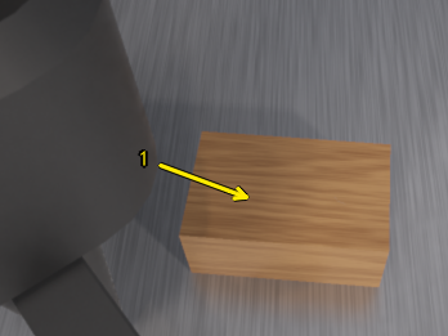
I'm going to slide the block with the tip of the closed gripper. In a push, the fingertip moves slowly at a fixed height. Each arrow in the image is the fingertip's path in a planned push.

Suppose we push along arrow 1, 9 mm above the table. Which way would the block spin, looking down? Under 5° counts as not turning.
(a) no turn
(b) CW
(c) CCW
a
